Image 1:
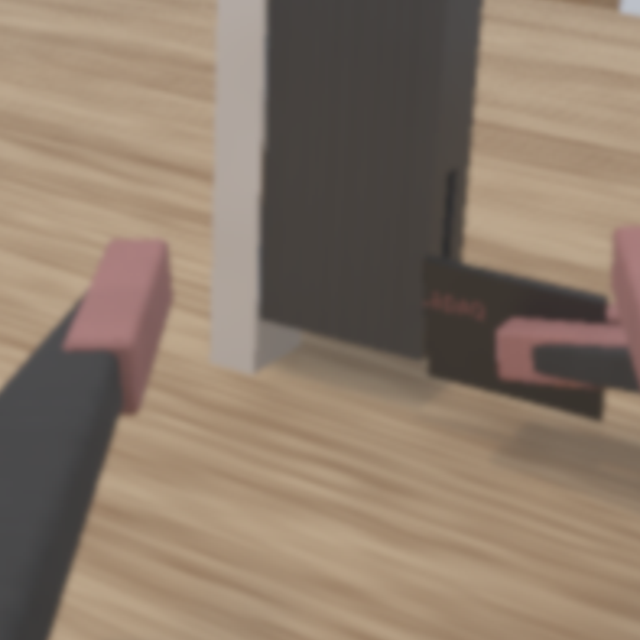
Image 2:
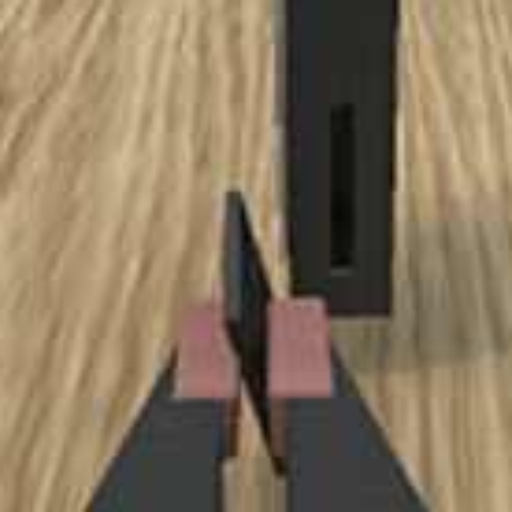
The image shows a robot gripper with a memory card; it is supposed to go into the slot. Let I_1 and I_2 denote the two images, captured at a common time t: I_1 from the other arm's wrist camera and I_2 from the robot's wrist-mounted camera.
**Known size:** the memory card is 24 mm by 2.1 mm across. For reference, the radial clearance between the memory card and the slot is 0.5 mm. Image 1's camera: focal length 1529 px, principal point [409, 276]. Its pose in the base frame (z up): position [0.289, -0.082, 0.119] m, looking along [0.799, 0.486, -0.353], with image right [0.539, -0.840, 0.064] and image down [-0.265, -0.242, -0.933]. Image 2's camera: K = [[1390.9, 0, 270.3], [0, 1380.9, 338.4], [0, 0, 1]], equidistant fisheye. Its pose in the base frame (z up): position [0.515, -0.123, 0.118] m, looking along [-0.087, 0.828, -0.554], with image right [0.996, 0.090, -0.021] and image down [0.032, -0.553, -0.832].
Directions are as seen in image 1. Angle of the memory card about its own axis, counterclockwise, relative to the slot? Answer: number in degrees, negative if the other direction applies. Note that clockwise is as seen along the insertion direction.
14
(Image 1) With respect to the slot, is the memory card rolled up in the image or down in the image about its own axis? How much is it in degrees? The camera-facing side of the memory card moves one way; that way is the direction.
down, 14°
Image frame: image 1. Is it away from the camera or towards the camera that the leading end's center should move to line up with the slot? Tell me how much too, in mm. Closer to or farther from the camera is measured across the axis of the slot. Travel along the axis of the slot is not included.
away, 7.1 mm
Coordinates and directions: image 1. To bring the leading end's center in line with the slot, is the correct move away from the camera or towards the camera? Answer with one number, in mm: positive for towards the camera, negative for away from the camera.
-7.1
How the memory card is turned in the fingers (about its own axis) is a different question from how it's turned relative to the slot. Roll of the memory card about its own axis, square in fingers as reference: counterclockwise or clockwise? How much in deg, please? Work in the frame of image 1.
counterclockwise, 14°
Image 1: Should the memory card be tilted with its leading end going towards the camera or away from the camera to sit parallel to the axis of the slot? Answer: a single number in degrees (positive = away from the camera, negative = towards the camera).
0
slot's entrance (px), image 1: [447, 241]
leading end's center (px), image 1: [427, 316]
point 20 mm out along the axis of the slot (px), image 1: [553, 265]
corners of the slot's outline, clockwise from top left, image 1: [448, 174], [456, 170], [445, 305], [438, 310]
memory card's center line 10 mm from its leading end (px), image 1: [480, 329]
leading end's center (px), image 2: [256, 264]
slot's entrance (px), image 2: [341, 191]
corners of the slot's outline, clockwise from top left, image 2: [329, 107], [353, 107], [352, 270], [329, 270]
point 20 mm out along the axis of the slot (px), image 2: [350, 266]
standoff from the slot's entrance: 2.5 mm
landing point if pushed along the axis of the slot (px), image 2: [256, 254]
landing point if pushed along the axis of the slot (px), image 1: [413, 313]
